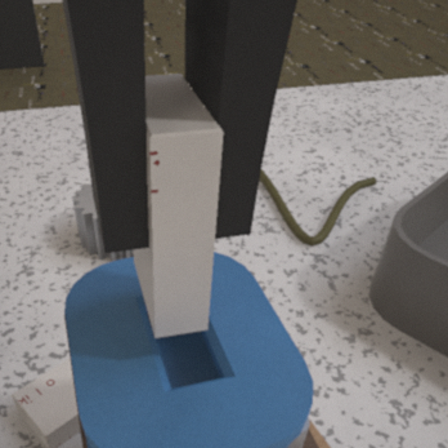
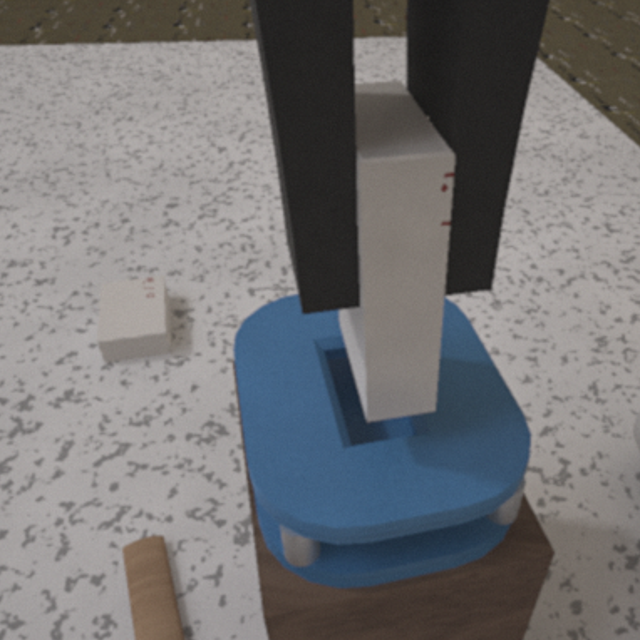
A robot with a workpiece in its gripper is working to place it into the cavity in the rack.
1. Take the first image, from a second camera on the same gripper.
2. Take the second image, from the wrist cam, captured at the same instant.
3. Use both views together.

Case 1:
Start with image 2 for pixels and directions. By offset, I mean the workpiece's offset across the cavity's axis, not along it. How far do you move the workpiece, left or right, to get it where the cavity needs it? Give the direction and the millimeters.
2.4 mm left

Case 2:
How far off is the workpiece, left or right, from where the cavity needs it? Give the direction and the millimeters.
2.4 mm right

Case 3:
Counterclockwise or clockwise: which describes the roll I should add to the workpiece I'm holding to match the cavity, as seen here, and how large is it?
Counterclockwise, 2°.

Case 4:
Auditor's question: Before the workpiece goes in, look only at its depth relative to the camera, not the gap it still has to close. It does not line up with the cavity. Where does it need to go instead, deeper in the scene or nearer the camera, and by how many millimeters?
Deeper in the scene, 3.7 mm
